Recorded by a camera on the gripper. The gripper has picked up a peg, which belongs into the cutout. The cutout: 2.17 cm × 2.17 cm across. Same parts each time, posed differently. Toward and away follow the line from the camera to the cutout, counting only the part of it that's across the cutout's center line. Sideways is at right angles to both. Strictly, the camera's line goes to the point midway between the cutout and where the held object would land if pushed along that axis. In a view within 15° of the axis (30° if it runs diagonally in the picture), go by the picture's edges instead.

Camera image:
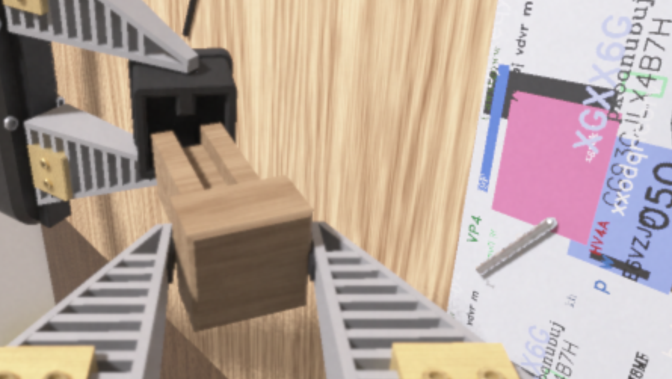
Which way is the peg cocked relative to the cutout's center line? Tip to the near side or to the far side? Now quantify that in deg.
1 degree to the near side
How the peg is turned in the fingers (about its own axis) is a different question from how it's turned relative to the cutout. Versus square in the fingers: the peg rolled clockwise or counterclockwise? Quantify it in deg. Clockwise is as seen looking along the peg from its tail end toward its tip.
0 degrees
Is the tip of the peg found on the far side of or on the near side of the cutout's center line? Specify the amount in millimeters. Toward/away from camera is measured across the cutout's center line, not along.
4.9 mm to the far side
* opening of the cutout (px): [186, 134]

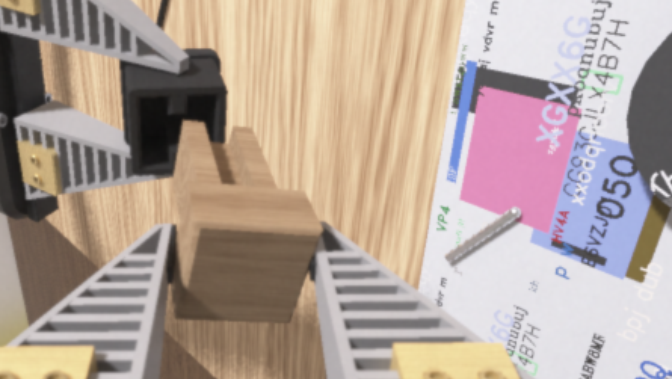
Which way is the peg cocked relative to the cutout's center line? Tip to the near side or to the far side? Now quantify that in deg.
0 degrees
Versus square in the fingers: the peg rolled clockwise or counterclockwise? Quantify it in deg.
13 degrees clockwise
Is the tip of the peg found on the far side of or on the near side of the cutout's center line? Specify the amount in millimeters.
2.6 mm to the far side
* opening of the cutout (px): [178, 132]

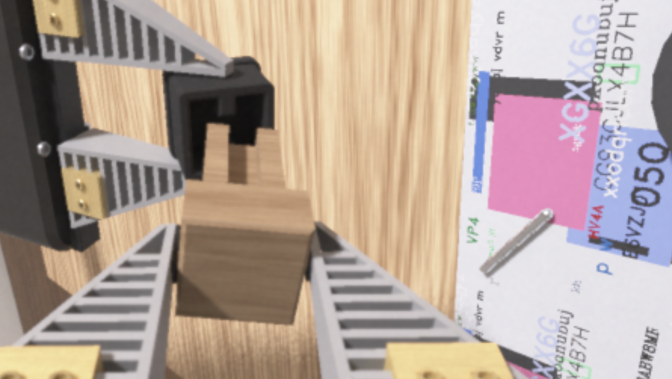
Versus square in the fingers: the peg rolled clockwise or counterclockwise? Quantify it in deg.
7 degrees clockwise
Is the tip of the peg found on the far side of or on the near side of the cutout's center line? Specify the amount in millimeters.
2.0 mm to the far side
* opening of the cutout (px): [228, 134]

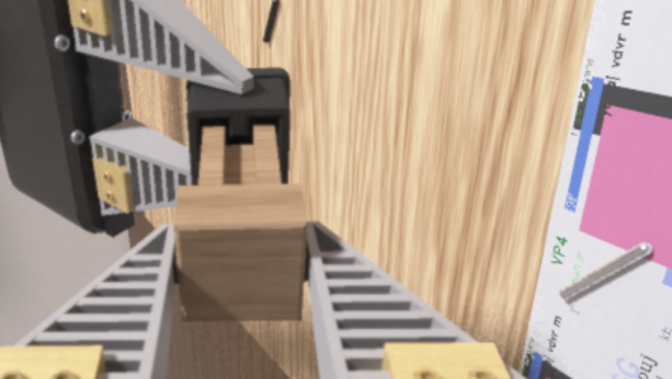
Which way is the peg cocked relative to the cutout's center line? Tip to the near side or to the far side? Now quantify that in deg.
0 degrees
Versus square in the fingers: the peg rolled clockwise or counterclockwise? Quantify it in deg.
0 degrees
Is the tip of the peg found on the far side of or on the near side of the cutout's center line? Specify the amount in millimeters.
0.0 mm
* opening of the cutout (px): [239, 154]

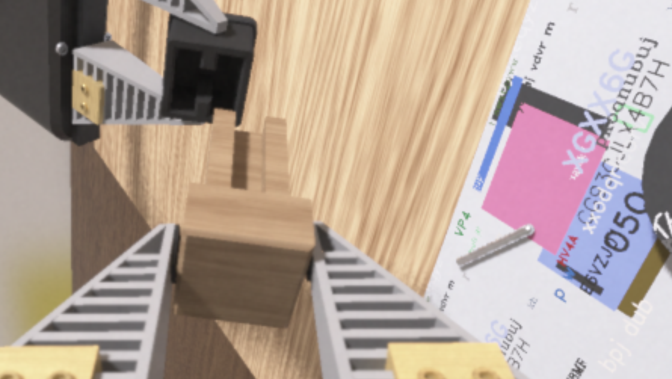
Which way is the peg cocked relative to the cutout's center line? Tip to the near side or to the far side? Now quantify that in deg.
3 degrees to the near side
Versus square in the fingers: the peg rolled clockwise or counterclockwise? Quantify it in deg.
10 degrees clockwise
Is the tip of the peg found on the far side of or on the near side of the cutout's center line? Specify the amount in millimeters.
4.3 mm to the near side
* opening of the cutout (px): [205, 85]

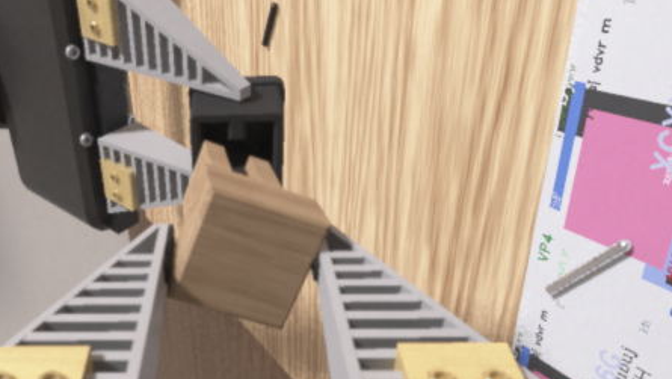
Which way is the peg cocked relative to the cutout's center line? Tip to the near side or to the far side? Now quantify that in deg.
12 degrees to the far side
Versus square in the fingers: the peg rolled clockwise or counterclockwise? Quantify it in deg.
22 degrees clockwise
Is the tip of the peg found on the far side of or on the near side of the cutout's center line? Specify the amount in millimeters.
0.2 mm to the near side
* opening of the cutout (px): [237, 156]

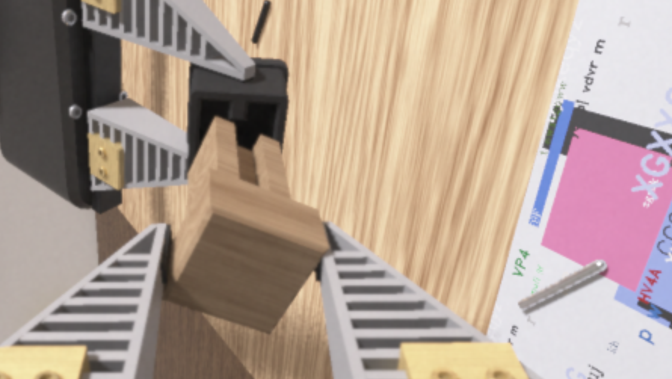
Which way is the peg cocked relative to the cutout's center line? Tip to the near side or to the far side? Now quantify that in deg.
0 degrees
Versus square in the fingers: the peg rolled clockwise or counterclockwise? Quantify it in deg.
26 degrees clockwise
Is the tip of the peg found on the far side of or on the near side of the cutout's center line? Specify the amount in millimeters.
0.3 mm to the far side
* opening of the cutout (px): [236, 138]

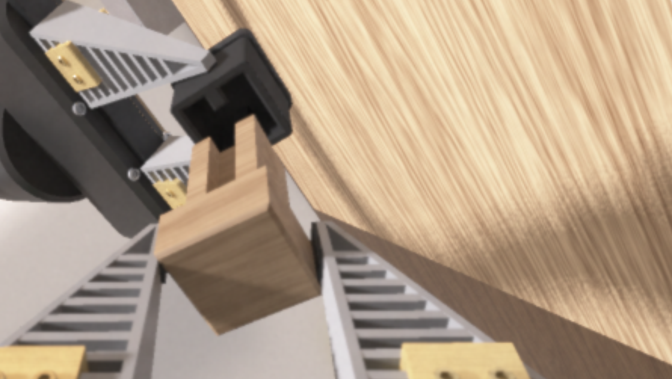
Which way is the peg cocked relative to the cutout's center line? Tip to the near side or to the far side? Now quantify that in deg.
0 degrees
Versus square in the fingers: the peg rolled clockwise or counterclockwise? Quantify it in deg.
28 degrees counterclockwise
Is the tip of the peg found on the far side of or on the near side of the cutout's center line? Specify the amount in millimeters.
1.5 mm to the far side
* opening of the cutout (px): [231, 121]
